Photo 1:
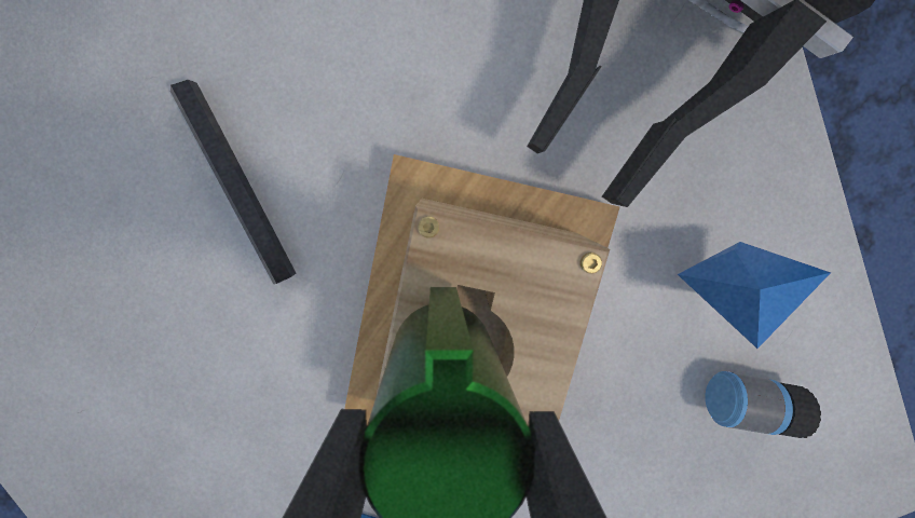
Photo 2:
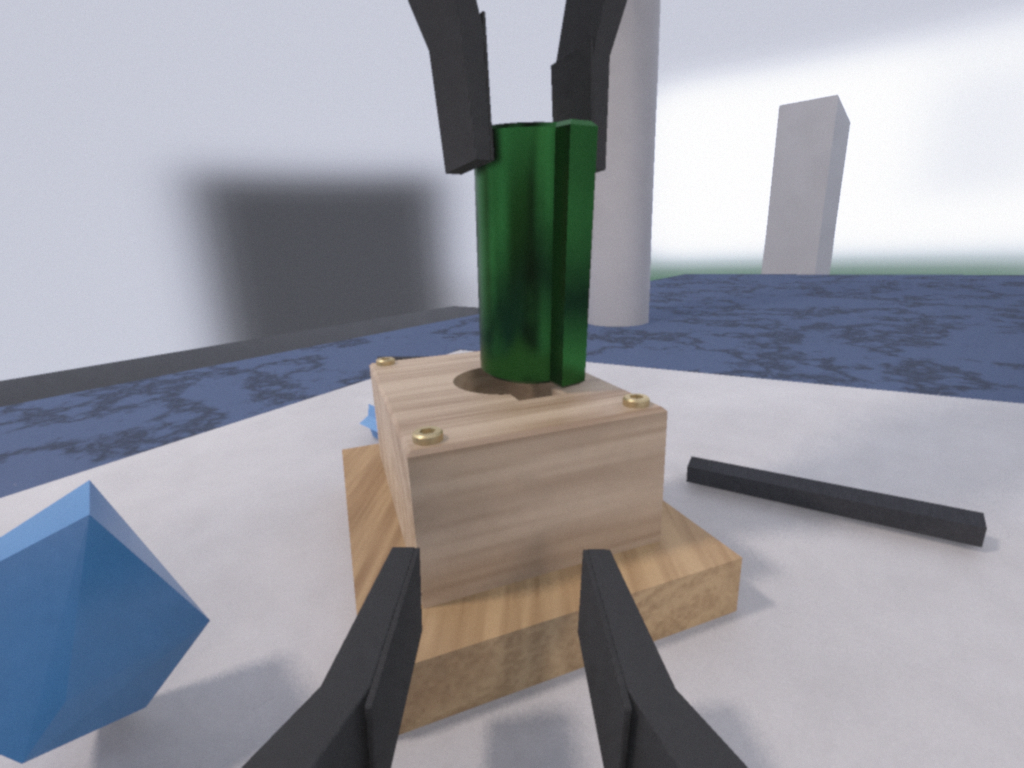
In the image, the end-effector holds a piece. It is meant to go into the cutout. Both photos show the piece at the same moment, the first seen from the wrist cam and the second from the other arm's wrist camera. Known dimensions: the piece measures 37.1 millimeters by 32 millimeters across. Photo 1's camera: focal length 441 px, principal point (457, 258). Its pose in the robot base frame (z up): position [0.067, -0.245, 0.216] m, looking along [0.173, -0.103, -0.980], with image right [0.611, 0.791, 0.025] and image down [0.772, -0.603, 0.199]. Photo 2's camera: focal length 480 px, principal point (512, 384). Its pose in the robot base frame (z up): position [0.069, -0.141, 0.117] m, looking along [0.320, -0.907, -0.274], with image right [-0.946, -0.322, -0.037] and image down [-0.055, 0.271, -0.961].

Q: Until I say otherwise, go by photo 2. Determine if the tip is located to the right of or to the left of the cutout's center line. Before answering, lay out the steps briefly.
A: Tip at (531, 367), cutout at (510, 377)
Gap along the axis ≈ 2.9 mm
Pushed straight in, it lands at (531, 376)
Its miss has a component of 20.8 px right
Scale that way ≈ 3.15 px/mm
Offset = 20.8 / 3.15 = 6.6 mm
So: Right

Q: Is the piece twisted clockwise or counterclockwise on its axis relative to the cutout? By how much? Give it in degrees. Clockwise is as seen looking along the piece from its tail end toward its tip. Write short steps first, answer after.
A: Across its tip, its midline runs from (491, 376) to (567, 359)
Matched to the cutout, that would run from (487, 373) to (572, 361)
So it's rolled about 12° counterclockwise
So: 12° counterclockwise

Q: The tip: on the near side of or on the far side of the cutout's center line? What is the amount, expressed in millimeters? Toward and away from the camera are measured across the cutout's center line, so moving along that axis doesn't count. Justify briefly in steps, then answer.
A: Photo 2: tip at (531, 367), cutout at (510, 377)
Photo 1: tip at (442, 349), cutout at (460, 353)
Let g be the gap along the axis, d the offset away from photo 2's camera, and s the offset to the right in photo 2
s ≈ 6.6 mm
In photo 2 it looks 3.1 mm out along the axis: 0.97 g + 0.26 d - 0.01 s = 3.1
In photo 1 it looks -5.8 mm across the axis (right is positive): -0.62 d - 0.79 s = -5.8
Solving: g = 3.0 mm, d = 0.9 mm
So: 0.9 mm to the far side

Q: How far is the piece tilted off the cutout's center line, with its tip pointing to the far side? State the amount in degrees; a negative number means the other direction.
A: 5

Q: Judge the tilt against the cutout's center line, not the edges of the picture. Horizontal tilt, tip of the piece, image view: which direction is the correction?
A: Right

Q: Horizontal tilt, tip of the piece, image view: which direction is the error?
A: Left
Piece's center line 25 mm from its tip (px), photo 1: (443, 378)
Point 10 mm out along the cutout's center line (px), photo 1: (461, 366)
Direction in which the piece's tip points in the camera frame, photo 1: [-0.05, -0.11, 0.99]
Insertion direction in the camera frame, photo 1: [-0.02, -0.20, 0.98]
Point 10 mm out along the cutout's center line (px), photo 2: (509, 346)
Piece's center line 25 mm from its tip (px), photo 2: (531, 287)
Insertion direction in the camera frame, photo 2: [0.04, 0.96, 0.27]
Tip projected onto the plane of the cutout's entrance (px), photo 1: (442, 346)
